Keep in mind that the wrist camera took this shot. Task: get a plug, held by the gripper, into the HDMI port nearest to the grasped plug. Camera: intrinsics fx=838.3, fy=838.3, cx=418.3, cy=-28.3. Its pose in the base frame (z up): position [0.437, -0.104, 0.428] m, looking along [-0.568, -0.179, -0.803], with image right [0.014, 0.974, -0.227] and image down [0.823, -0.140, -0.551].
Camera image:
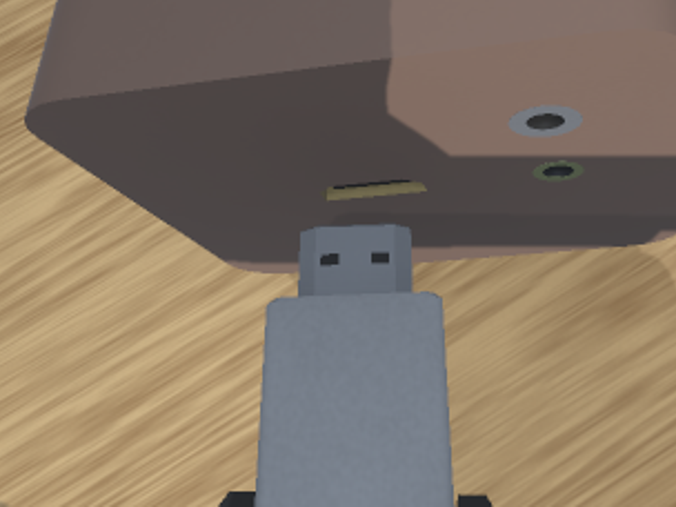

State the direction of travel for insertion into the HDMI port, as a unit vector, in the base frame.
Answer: [-1.00, 0.00, 0.00]

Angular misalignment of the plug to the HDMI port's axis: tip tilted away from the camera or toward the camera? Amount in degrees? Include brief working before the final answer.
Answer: If it were straight, the plug would be seen about 72° from end-on
It's seen about 72° from end-on
Its tail end leans 72 - 72 = 0°
Answer: 0°

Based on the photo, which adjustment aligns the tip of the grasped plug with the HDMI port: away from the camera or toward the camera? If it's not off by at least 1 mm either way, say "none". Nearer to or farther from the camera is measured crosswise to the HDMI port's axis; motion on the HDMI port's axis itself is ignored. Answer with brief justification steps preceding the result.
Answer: Tip at [355, 229], HDMI port at [371, 189]
Gap along the axis ≈ 7.1 mm
Pushed straight in, it lands at [357, 176]
Its miss has a component of 13.1 px toward the camera
Scale that way ≈ 2.68 px/mm
Offset = 13.1 / 2.68 = 4.9 mm
Answer: away

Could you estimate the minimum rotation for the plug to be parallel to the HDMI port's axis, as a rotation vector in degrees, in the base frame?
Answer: [0, 0, -2]

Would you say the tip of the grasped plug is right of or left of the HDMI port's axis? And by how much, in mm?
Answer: left, 1.9 mm

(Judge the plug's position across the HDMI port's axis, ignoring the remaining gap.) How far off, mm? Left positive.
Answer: 1.9 mm

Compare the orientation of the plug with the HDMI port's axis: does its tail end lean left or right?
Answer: right

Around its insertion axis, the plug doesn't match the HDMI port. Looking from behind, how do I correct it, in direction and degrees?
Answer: Counter-clockwise by 15°

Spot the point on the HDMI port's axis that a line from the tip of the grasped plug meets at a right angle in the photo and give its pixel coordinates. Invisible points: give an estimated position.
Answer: [370, 241]

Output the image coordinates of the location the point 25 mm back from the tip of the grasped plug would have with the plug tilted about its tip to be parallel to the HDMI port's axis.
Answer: [349, 454]
